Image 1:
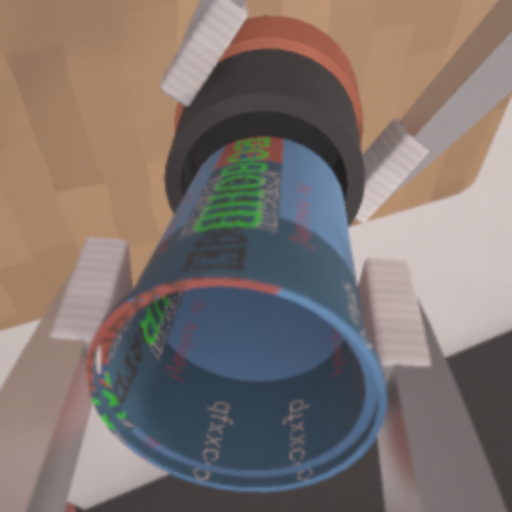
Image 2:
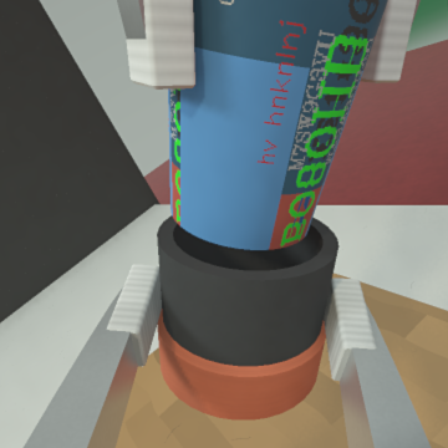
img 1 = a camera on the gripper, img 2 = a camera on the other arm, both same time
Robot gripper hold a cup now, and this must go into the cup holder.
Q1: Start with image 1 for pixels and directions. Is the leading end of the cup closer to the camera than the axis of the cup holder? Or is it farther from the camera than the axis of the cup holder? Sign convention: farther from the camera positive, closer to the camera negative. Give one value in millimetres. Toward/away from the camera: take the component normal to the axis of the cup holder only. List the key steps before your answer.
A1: Image 1: tip at (265, 210), cup holder at (263, 189)
Image 2: tip at (240, 214), cup holder at (248, 233)
Let g be the gap along the axis, d the offset away from image 1's camera, and s the offset to the right in image 1
s ≈ 0.7 mm
In image 1 it looks 4.2 mm out along the axis: 0.54 g + 0.84 d = 4.2
In image 2 it looks 4.2 mm out along the axis: 0.91 g + 0.35 d - 0.23 s = 4.2
Solving: g = 3.8 mm, d = 2.5 mm
Answer: 2.5

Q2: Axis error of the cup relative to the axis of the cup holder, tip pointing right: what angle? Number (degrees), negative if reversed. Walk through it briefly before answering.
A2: Tip at (265, 210)
50 mm back along its center line: (233, 389)
If it were straight, that would be at (251, 412)
The difference has a component of 19.1 px left
At about 7.17 px/mm, that's 19.1 / 7.17 = 2.7 mm
Its back end leans asin(2.7 / 50) = 3° that way, so its tip points right
Answer: 3

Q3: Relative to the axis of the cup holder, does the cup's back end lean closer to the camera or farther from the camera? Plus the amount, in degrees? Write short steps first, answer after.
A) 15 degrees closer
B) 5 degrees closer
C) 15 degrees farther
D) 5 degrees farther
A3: Tip at (265, 210)
50 mm back along its center line: (233, 389)
If it were straight, that would be at (251, 412)
The difference has a component of 19.9 px closer to the camera
At about 4.4 px/mm, that's 19.9 / 4.4 = 4.5 mm
Its back end leans asin(4.5 / 50) = 5° that way, so its tip points farther from the camera
Answer: B
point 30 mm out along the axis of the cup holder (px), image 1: (255, 286)
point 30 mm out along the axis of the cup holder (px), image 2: (258, 86)
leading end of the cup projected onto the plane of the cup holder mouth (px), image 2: (239, 229)
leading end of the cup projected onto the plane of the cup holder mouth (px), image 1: (266, 199)

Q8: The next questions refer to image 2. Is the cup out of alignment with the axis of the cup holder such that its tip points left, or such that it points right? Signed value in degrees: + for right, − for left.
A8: -5

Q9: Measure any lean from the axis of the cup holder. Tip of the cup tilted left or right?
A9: Left
